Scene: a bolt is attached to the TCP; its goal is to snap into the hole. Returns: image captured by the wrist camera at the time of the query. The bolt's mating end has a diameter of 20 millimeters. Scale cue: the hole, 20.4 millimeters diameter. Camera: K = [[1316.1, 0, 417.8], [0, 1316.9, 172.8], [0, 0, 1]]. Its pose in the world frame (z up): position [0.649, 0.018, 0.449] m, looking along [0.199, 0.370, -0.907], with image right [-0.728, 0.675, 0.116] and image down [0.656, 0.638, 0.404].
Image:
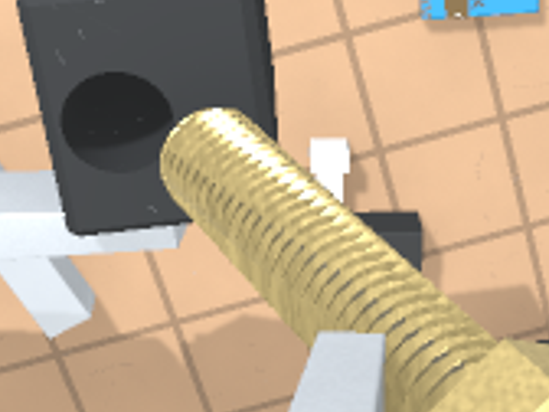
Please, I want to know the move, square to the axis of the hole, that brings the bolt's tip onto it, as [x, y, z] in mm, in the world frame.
[8.7, -14.6, 0.3]

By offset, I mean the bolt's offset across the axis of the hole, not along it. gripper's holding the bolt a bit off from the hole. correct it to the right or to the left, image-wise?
to the left

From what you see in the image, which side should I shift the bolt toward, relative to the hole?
The left

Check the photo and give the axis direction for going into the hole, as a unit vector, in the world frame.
[-0.03, -0.04, -1.00]

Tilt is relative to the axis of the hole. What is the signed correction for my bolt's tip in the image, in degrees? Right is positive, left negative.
23°

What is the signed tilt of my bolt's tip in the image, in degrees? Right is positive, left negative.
-23°

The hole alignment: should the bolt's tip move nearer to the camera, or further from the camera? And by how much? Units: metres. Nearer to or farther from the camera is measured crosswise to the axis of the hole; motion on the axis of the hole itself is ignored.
0.0017 m nearer

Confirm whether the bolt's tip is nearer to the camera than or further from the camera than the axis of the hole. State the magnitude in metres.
0.0017 m further

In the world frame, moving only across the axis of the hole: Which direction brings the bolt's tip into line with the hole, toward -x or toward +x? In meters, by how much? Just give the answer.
0.0087 m +x

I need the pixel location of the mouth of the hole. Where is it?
(117, 123)

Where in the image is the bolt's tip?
(209, 155)

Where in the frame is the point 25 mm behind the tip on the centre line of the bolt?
(266, 212)

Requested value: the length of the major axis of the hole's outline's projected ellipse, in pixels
114

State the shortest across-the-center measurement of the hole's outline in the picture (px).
100

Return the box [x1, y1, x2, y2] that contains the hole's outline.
[60, 71, 174, 172]

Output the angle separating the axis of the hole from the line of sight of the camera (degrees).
25

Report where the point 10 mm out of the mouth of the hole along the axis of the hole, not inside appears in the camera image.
(113, 146)

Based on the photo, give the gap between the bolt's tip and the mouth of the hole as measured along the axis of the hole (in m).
0.0054

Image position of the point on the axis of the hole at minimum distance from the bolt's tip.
(115, 135)

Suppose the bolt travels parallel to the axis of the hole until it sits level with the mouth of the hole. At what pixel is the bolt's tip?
(209, 142)
